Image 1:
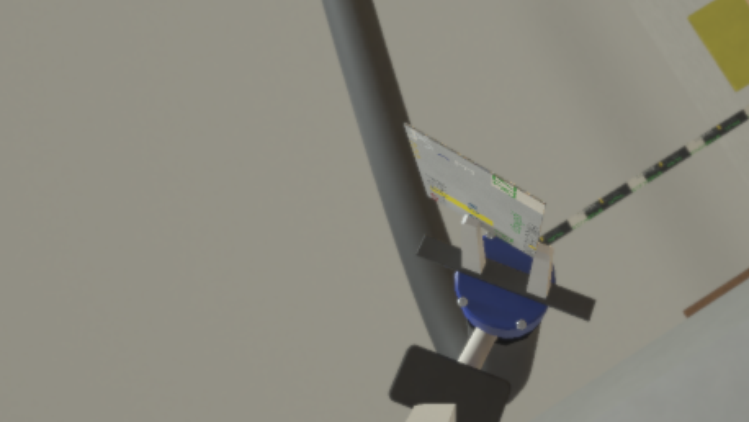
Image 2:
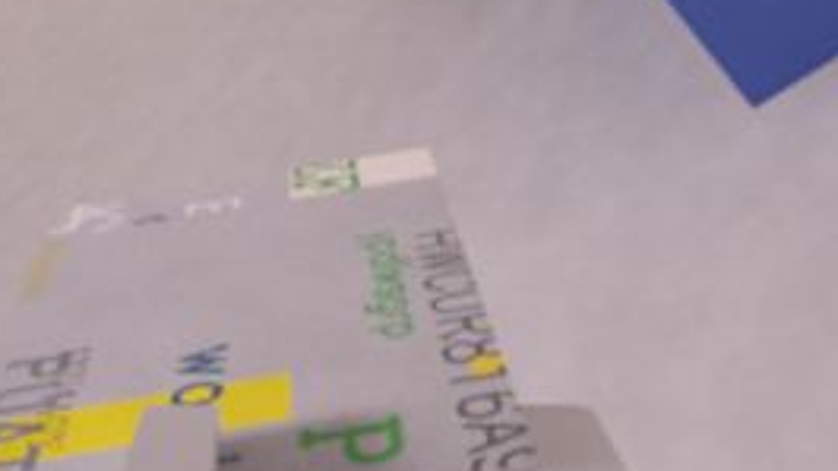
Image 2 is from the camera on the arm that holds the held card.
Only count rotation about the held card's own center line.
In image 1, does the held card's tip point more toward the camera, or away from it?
Toward
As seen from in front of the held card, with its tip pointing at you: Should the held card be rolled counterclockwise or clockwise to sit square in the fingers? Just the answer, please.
Counterclockwise
